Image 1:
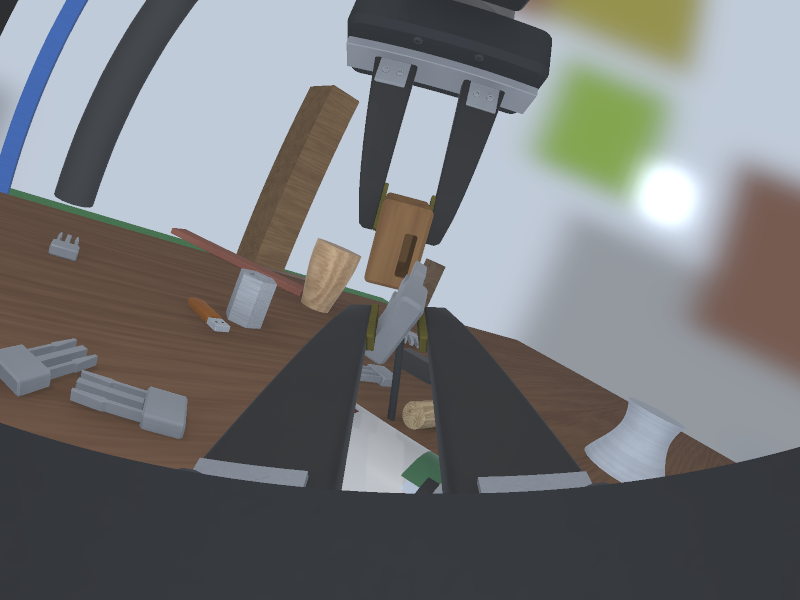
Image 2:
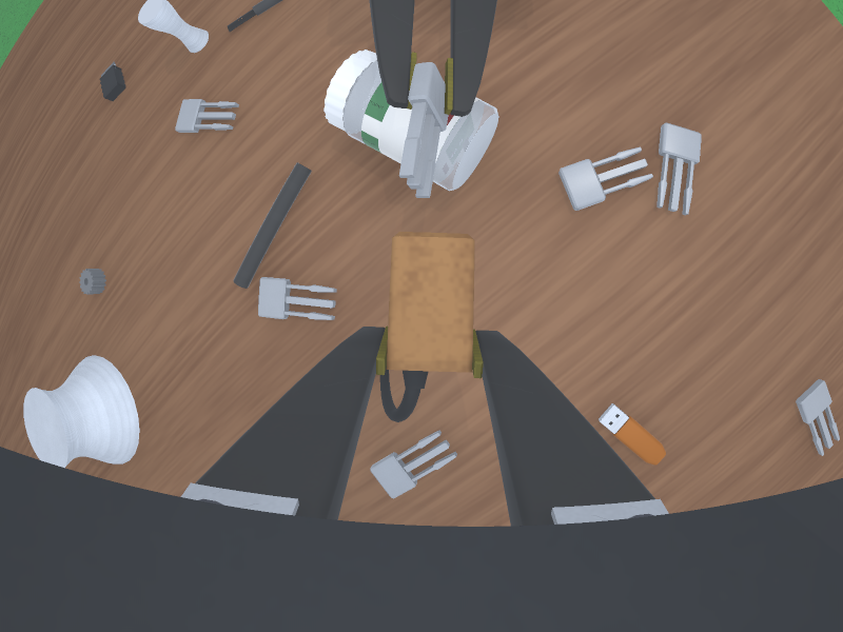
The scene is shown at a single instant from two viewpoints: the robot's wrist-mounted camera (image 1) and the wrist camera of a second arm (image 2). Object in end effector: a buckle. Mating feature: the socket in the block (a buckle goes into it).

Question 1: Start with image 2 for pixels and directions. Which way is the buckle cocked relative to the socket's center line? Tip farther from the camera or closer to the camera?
Closer
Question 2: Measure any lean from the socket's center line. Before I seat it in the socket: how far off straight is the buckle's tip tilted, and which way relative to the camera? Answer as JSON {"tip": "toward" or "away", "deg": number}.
{"tip": "toward", "deg": 3}
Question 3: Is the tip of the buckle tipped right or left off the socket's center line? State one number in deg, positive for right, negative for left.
-7
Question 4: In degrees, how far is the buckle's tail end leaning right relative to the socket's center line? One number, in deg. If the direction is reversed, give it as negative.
7
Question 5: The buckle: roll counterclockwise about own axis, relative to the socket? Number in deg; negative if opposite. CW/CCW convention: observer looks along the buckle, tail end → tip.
-19
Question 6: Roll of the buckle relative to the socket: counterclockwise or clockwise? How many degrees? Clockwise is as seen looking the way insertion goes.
Clockwise, 19°
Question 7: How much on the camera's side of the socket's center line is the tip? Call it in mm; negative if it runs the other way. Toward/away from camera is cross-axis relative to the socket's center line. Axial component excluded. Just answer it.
-4.0
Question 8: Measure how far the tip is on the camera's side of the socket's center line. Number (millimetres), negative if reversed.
-4.0
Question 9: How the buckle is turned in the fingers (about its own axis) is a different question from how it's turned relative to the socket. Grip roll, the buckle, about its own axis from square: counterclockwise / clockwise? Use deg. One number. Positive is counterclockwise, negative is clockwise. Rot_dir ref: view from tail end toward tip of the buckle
-32
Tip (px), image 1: (409, 281)
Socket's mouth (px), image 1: (405, 256)
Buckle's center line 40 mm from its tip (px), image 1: (395, 322)
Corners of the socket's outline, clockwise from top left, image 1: (405, 233), (418, 236), (406, 279), (393, 276)
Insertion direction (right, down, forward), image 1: [0.01, -0.33, 0.94]
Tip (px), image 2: (415, 187)
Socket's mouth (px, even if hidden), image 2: (419, 250)
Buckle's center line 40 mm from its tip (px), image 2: (431, 95)
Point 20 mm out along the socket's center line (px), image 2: (421, 191)
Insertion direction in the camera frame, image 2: [-0.03, 0.99, -0.10]
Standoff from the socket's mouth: 23.2 mm
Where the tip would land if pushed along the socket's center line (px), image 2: (412, 253)
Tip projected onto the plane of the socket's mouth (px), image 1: (408, 266)
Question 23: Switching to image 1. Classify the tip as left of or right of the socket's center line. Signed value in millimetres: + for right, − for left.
1.3
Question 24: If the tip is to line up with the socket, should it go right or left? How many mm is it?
Left, 1.3 mm
